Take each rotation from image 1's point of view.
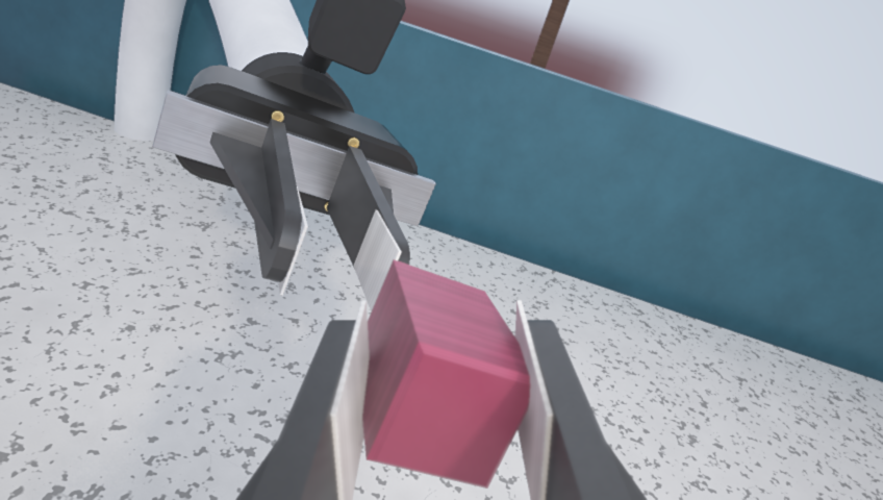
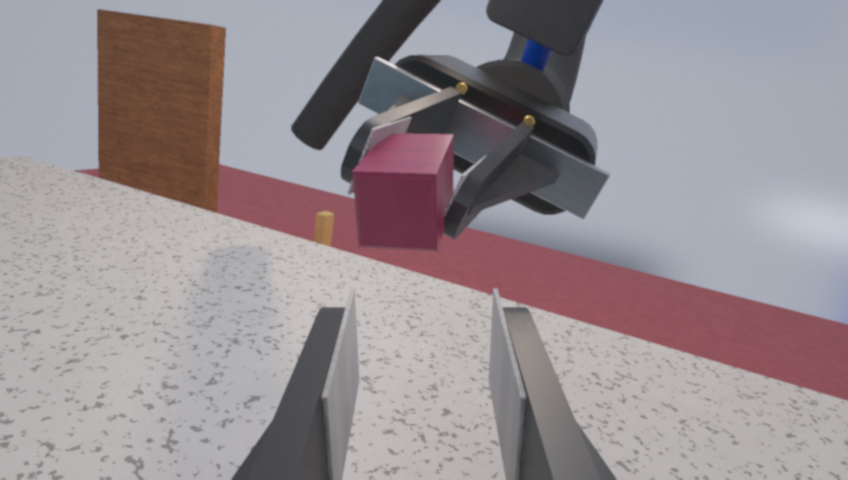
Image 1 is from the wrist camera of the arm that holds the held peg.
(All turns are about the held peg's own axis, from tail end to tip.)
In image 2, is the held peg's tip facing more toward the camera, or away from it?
toward

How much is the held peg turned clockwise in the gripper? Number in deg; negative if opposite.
+23
